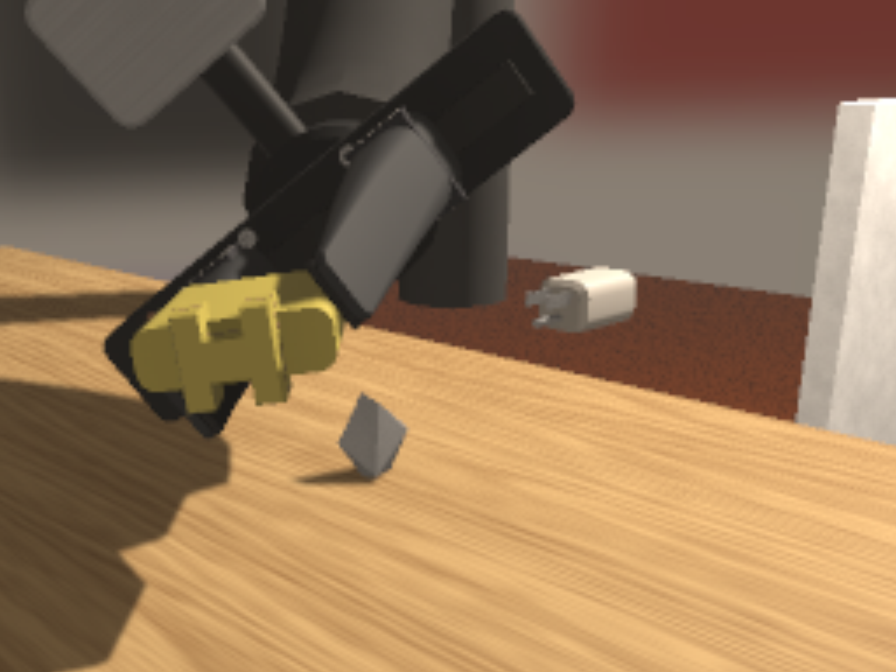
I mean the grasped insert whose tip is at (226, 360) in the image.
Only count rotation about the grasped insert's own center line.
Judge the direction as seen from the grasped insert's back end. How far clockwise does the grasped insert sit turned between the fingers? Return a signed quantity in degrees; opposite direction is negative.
-30
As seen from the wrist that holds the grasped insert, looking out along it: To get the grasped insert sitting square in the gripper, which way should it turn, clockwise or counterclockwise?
Clockwise
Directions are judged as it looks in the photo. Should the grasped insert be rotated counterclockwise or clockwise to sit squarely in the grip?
Counterclockwise
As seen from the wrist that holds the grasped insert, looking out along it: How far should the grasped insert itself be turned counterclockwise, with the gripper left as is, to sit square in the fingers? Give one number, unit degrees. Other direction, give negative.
-30
